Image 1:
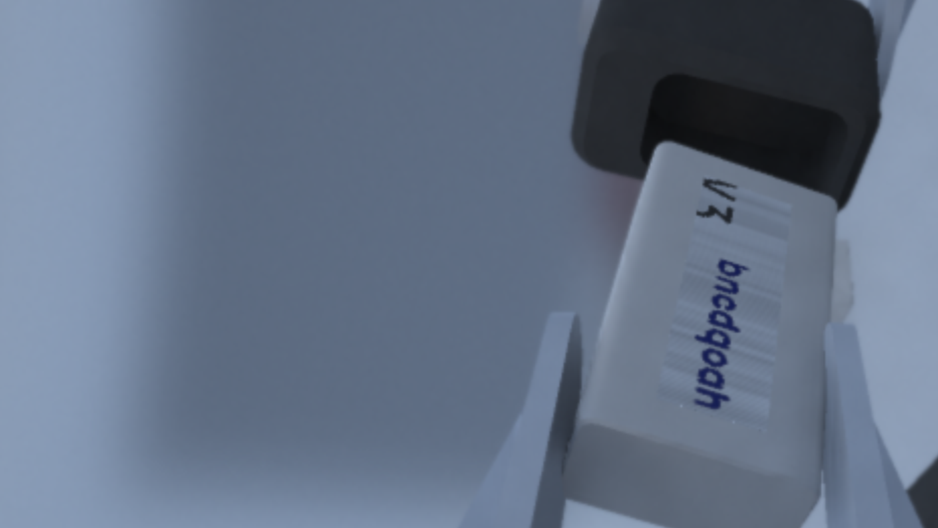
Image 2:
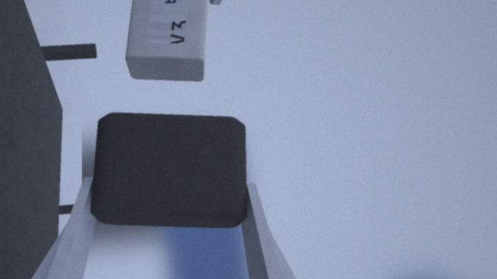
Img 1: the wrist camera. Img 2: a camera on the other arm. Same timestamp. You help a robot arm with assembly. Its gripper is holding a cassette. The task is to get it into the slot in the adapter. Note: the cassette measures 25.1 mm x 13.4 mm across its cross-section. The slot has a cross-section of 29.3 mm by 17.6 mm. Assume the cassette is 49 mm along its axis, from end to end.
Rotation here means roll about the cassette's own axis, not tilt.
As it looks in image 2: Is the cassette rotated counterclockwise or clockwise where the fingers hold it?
Counterclockwise
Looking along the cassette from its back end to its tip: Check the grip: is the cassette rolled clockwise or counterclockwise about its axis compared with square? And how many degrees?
Clockwise, 16°
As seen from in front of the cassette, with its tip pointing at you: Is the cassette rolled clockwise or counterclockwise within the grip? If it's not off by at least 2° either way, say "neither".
Counterclockwise
